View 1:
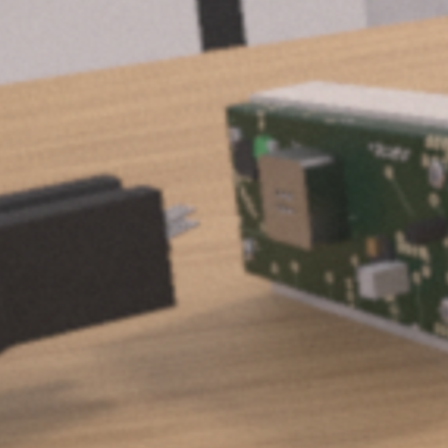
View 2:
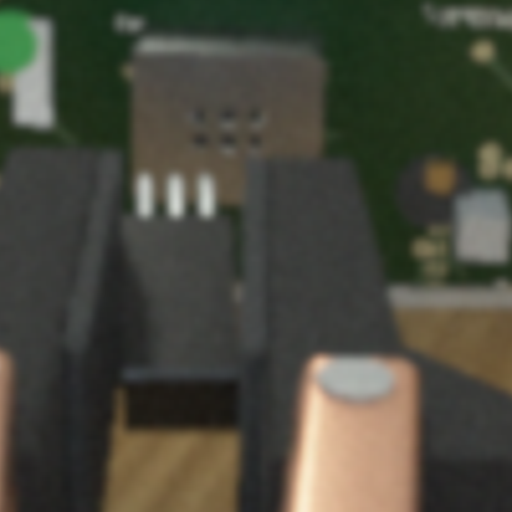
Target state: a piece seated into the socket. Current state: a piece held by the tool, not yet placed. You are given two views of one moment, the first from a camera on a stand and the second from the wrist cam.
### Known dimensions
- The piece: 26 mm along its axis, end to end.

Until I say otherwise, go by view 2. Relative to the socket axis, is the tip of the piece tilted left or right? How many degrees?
4° left
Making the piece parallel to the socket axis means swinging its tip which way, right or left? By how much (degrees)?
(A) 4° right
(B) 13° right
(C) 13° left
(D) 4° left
A
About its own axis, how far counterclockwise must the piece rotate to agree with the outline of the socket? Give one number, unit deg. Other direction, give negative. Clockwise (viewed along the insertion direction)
+1
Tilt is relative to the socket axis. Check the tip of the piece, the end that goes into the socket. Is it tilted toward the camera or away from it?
Toward the camera
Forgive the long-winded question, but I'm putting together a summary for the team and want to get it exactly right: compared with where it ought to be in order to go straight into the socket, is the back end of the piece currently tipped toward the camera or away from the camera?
Away
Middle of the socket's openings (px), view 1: [284, 201]
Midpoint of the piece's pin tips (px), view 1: [189, 214]
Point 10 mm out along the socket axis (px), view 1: [231, 212]
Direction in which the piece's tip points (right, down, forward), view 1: [0.87, -0.44, 0.23]
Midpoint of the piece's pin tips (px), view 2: [175, 194]
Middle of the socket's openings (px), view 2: [227, 130]
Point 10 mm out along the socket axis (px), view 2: [225, 172]
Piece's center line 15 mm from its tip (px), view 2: [178, 306]
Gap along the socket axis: 0.0160 m
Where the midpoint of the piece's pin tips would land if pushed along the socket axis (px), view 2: [182, 124]
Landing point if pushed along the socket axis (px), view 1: [273, 196]
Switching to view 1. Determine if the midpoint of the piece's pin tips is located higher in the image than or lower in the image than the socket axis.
Higher
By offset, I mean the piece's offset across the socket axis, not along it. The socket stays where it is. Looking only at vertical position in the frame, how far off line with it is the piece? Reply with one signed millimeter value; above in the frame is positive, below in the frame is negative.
+1.2 mm
